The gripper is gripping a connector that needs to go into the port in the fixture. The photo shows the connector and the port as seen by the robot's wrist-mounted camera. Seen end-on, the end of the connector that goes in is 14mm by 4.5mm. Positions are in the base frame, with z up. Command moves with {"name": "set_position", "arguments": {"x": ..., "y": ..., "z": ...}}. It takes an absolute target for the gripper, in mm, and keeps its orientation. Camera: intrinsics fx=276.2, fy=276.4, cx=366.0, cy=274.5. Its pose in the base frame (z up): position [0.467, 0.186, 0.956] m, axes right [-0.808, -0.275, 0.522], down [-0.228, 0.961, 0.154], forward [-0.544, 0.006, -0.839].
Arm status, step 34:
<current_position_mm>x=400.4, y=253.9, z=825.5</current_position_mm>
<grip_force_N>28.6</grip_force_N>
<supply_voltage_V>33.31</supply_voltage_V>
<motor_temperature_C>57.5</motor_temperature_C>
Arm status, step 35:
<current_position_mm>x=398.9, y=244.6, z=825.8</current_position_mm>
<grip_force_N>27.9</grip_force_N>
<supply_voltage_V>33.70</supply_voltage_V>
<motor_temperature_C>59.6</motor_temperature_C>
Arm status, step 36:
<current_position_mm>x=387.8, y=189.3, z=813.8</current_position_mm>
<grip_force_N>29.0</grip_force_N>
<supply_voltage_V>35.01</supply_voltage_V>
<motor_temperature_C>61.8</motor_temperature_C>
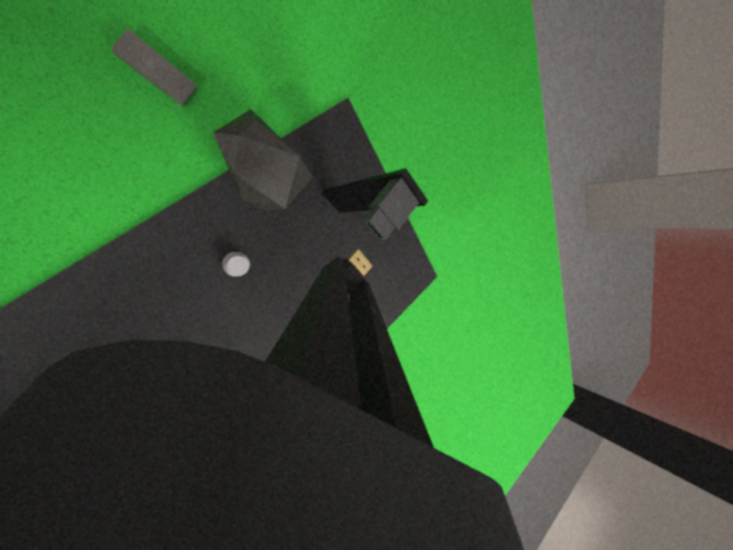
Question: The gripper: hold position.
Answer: {"name": "set_position", "arguments": {"x": 387.8, "y": 189.3, "z": 813.8}}
